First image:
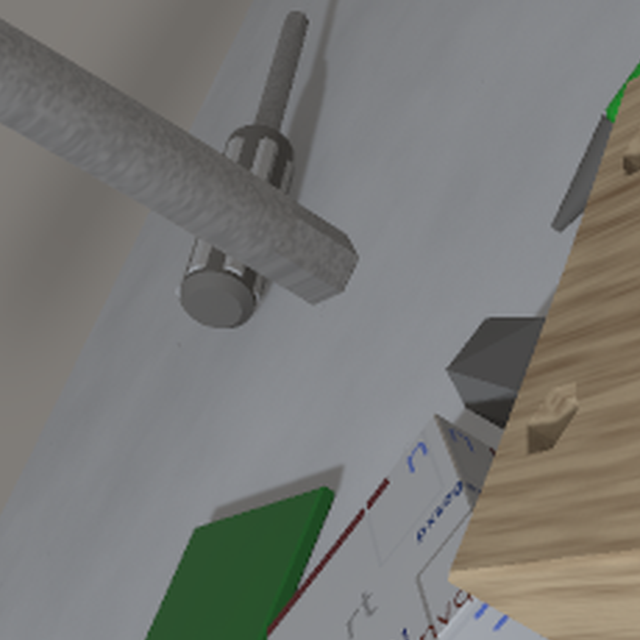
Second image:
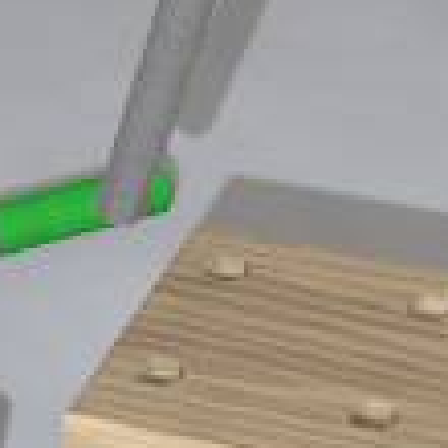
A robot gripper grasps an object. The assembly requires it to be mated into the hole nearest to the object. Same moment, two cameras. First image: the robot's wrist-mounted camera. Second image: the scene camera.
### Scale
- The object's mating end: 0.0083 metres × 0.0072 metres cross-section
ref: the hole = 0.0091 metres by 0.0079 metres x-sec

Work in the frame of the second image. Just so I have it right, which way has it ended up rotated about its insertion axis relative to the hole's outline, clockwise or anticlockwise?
Anticlockwise

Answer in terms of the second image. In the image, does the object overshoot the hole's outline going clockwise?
No.

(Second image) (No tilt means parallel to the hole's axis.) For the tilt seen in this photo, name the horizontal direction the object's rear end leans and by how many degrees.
Right, 13°

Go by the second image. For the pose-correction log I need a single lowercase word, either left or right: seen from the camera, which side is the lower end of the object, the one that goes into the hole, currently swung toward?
left

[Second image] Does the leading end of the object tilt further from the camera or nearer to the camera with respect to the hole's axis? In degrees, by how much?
Further, 13°

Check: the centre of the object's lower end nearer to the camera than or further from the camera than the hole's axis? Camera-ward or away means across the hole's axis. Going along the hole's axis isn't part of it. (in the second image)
Further

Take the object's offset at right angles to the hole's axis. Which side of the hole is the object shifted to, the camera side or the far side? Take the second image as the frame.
The far side, 8 mm.
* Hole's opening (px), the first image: [551, 418]
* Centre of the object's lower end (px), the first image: [333, 272]
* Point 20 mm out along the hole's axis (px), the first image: [398, 321]
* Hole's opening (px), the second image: [157, 371]
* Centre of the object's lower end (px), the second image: [118, 212]
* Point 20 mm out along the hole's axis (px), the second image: [159, 265]
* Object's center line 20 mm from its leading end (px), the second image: [148, 120]
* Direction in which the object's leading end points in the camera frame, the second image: [-0.21, 0.72, 0.66]
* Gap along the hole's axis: 0.025 m
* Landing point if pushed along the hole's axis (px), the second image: [117, 345]
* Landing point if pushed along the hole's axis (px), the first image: [520, 390]

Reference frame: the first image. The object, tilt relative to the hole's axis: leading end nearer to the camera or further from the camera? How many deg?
Further, 18°

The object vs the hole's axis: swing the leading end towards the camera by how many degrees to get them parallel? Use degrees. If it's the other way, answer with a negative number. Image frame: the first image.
18
